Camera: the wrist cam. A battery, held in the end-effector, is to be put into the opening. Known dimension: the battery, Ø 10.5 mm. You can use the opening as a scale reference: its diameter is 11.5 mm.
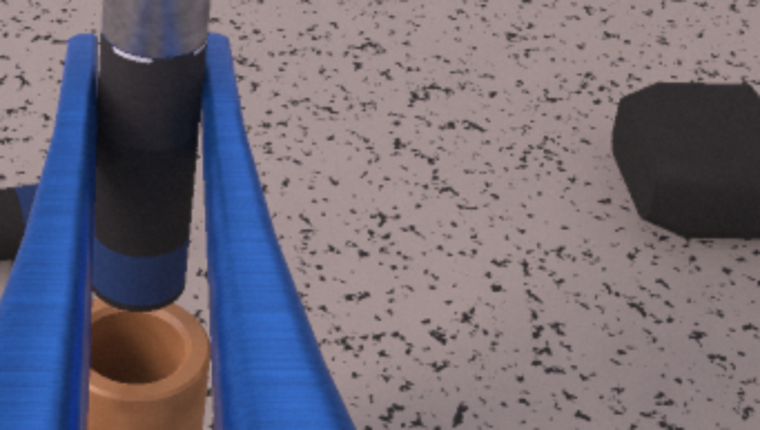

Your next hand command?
It's lined up and straight, so guide it straight in.
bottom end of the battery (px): [136, 281]
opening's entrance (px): [133, 342]
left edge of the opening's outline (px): [81, 338]
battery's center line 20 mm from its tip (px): [147, 132]
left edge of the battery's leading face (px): [90, 278]
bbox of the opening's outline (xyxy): [81, 307, 185, 379]
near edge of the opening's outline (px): [130, 379]
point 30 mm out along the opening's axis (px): [149, 121]
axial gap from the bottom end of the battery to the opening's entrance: 8.4 mm
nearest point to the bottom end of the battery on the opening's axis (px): [137, 284]
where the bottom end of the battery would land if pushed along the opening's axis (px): [132, 340]
